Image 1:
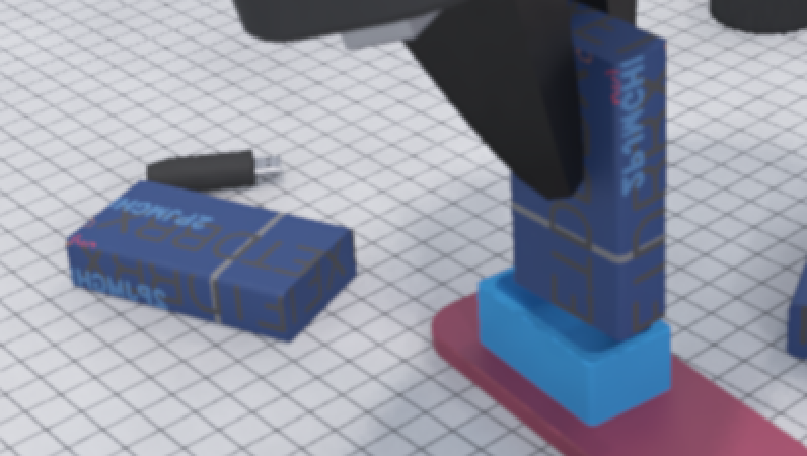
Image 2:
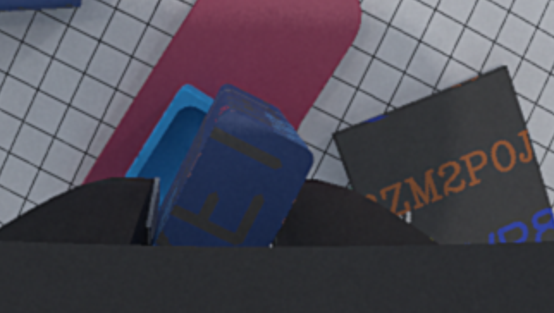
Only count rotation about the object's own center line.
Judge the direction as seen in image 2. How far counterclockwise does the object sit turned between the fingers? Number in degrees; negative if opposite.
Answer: -26
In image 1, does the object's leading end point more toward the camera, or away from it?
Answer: away
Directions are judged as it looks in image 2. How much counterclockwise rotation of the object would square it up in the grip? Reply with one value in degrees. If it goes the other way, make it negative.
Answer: 26
